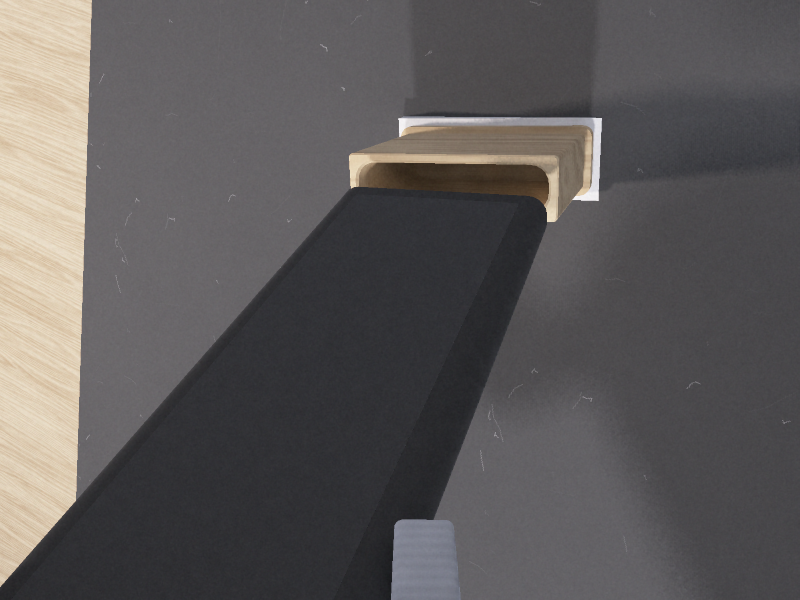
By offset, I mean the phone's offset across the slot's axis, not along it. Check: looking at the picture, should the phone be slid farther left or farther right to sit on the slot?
Farther left
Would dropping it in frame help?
No
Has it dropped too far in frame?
Yes
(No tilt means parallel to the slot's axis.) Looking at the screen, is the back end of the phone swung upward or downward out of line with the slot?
downward
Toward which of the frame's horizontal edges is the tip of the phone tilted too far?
Toward the top edge
